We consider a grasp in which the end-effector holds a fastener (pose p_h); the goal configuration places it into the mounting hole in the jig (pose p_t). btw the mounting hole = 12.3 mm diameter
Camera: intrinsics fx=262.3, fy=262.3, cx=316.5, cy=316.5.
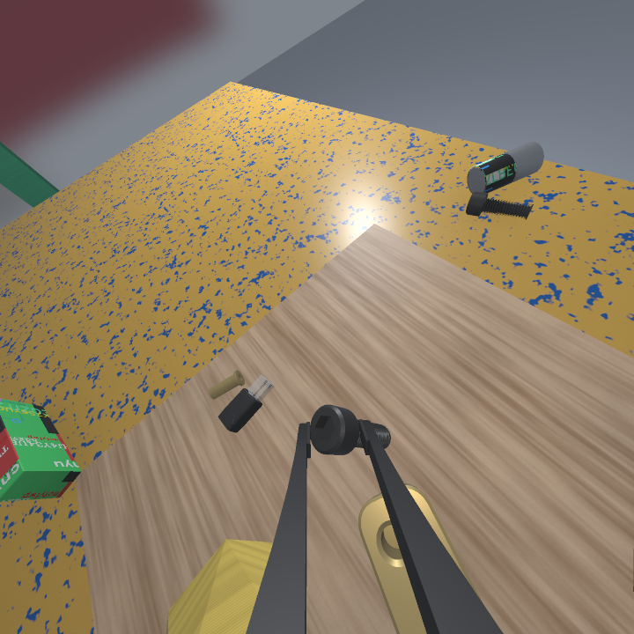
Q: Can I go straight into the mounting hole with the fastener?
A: Not yet. Tilt the fastener's back end 26° to the right, pivoting on its leading end. Shift the fastener 43 mm toward the bottom of the picture. Then guide it straight in.

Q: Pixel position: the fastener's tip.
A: (380, 437)

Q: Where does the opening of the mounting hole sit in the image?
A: (394, 542)

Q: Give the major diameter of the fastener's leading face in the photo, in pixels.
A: 25

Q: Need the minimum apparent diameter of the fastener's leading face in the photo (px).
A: 20

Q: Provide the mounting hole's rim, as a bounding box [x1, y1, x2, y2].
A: [380, 525, 409, 560]

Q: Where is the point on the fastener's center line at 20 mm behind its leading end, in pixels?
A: (358, 433)

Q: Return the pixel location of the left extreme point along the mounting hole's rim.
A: (380, 542)

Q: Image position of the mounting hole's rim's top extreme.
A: (392, 525)

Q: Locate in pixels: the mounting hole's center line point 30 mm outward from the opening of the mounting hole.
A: (392, 561)

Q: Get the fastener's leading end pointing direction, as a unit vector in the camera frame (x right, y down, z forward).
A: [0.67, 0.38, 0.65]

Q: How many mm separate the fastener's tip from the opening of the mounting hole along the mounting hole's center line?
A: Can't tell exactly when looking along the axis: probably 5 to 22 mm. A look from the side would settle it.

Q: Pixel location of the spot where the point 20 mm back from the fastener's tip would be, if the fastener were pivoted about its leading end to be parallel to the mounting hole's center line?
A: (377, 431)

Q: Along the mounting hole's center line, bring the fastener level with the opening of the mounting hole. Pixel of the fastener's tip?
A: (381, 438)
